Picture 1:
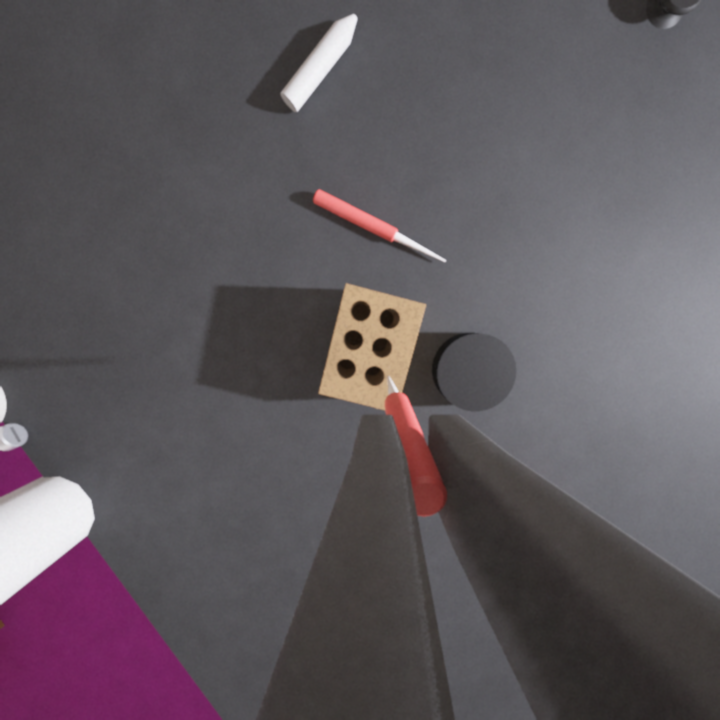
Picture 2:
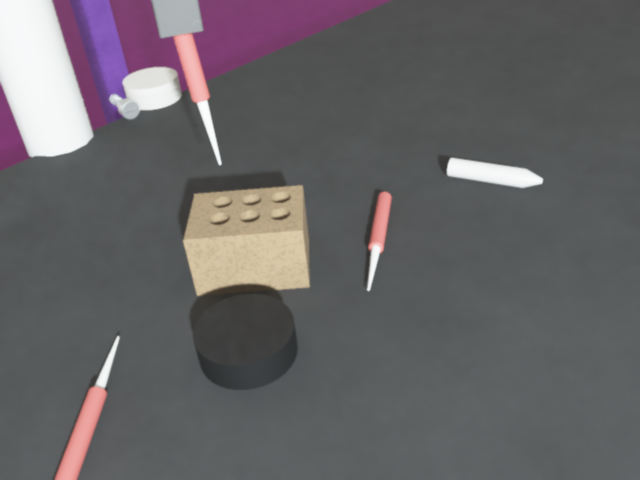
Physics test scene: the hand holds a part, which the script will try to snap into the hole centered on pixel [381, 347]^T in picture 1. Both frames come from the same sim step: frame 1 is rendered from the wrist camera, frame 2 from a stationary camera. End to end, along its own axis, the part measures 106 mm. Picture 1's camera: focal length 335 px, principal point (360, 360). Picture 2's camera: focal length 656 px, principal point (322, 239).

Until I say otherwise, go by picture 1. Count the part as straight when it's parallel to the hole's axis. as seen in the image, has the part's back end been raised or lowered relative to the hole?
it's been lowered.
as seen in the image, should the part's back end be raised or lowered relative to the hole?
it should be raised.
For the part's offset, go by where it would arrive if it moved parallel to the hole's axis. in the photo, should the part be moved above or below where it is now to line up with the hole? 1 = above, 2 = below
1
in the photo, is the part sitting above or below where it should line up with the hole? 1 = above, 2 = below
2
